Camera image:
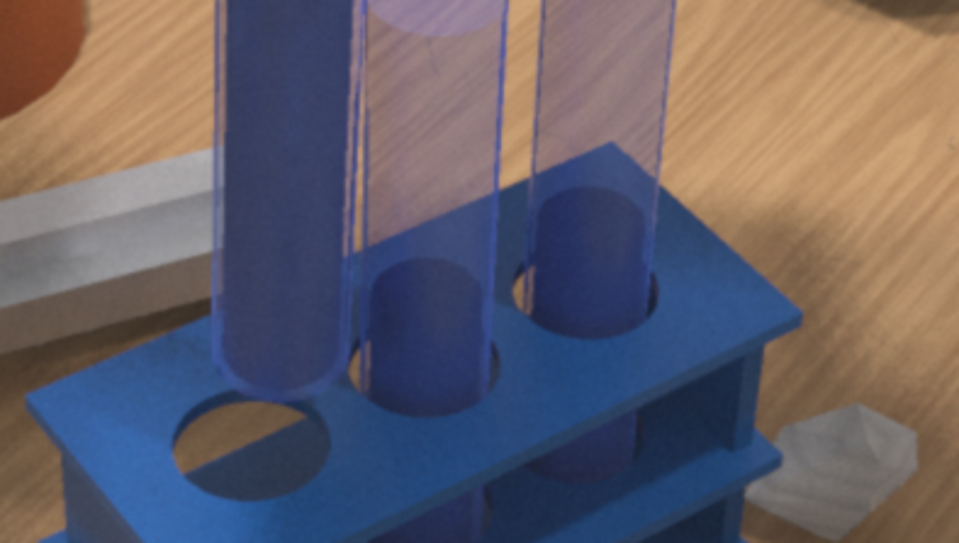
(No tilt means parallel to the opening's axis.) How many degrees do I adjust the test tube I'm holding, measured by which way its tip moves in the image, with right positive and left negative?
2°

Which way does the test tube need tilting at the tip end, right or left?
Right

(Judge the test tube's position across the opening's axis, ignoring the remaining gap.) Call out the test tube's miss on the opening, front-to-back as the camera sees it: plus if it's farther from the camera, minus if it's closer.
+2 mm

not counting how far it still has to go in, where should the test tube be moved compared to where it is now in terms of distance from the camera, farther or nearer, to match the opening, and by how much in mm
nearer, 2 mm

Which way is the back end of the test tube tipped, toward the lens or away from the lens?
Away from the lens

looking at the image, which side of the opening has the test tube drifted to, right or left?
right
